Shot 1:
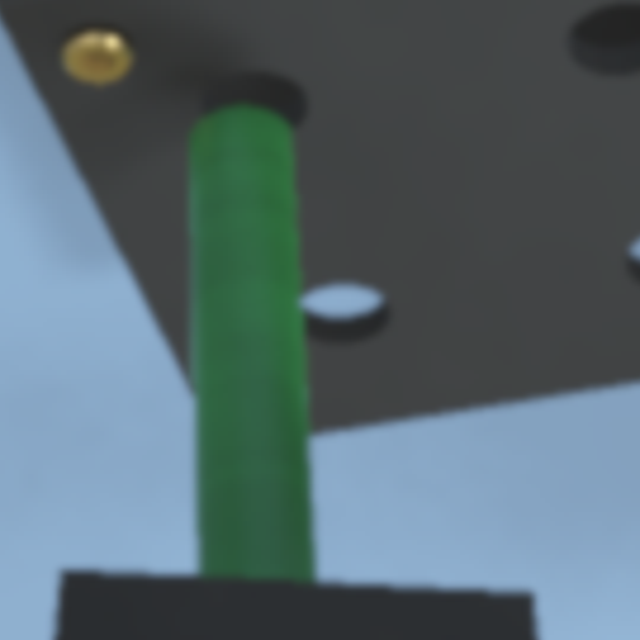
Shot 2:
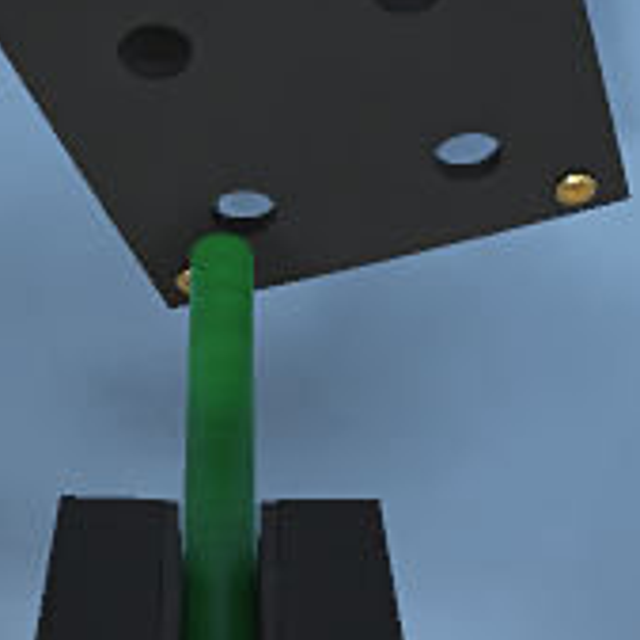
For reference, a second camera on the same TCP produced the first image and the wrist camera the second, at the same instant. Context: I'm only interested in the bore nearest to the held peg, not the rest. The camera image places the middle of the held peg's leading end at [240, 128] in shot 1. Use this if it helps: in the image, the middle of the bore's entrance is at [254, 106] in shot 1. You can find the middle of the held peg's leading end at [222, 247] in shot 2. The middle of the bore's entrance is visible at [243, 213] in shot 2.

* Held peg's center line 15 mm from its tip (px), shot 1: [247, 332]
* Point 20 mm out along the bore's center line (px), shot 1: [253, 374]
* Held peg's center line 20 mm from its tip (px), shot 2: [220, 404]
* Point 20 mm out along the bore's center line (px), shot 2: [244, 370]
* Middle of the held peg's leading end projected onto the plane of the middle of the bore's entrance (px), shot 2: [222, 220]
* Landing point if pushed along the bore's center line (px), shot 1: [240, 83]
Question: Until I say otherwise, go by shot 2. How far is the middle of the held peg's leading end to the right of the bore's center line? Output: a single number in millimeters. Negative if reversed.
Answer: -2.3
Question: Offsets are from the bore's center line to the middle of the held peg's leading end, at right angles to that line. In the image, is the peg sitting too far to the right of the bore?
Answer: No
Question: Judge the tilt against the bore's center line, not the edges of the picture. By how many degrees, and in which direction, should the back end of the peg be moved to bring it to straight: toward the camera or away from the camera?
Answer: 2.2°, away from the camera
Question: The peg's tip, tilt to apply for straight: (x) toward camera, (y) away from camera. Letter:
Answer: x
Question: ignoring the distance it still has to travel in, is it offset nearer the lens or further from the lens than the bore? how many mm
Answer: further from the lens, 1.1 mm
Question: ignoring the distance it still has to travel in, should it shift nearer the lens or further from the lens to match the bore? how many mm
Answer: nearer the lens, 1.1 mm
